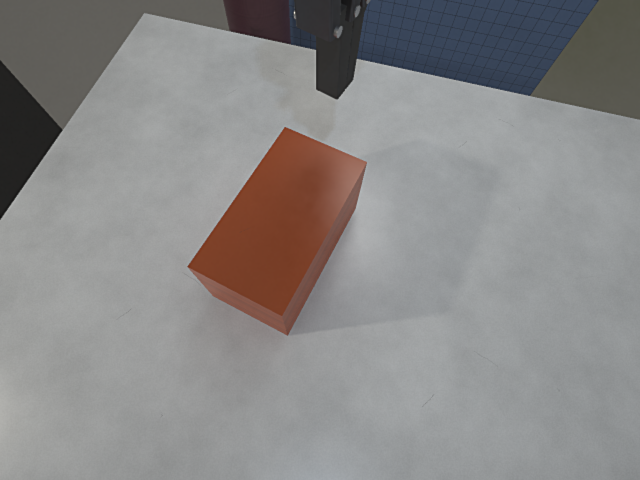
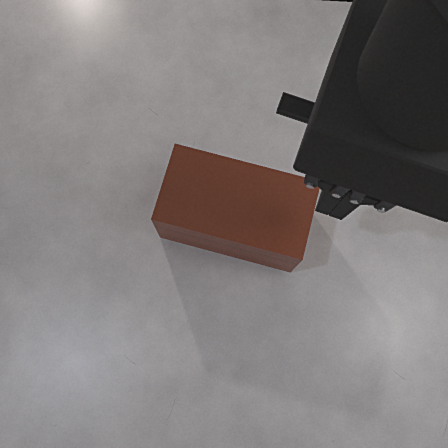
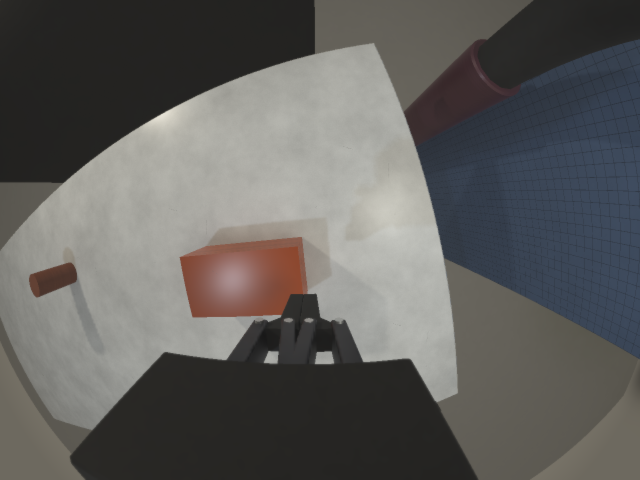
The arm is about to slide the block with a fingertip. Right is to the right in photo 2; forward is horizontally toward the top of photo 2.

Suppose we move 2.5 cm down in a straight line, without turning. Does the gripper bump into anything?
No
